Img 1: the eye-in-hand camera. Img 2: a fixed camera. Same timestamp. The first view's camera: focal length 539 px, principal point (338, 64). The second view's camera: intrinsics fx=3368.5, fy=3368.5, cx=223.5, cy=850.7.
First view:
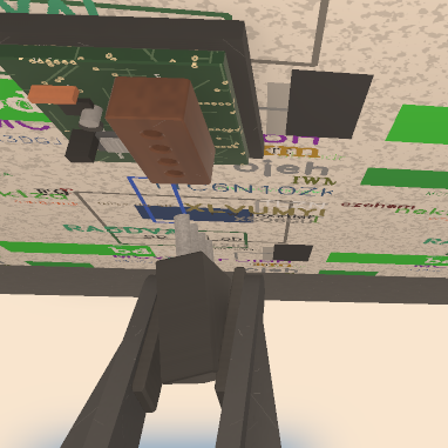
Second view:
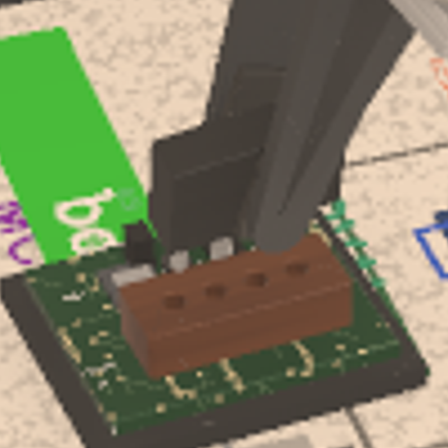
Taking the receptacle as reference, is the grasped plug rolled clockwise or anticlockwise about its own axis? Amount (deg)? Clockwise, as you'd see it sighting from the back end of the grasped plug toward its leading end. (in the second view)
2.9° anticlockwise
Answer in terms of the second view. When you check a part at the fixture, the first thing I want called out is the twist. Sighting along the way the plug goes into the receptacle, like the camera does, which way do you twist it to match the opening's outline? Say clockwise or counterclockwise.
clockwise
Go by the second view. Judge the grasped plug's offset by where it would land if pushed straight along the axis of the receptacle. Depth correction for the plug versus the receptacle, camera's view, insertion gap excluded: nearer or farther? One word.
farther
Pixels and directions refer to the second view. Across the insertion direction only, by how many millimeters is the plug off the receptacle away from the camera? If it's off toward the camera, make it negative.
-9.4 mm
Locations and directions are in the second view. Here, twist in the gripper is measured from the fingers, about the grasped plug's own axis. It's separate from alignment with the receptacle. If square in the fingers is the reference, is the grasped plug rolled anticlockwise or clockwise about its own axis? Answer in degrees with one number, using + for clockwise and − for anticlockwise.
0.2
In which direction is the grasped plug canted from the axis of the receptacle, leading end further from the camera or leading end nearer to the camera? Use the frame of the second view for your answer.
Further
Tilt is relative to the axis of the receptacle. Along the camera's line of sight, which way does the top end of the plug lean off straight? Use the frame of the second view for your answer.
Toward the camera
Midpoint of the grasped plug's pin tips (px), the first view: (194, 230)
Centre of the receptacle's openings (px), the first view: (164, 156)
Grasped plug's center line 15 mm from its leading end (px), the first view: (200, 299)
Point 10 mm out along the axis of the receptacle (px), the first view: (156, 196)
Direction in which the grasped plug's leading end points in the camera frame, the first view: [-0.22, -0.84, 0.49]
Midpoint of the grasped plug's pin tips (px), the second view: (240, 243)
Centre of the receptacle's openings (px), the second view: (235, 283)
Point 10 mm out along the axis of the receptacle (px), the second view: (234, 240)
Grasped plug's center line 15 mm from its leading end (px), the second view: (245, 188)
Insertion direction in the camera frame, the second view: [0.01, 0.66, 0.75]
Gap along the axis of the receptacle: 16.7 mm
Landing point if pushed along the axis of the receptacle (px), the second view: (241, 316)
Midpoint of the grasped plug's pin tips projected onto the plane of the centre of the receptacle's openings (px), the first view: (204, 160)
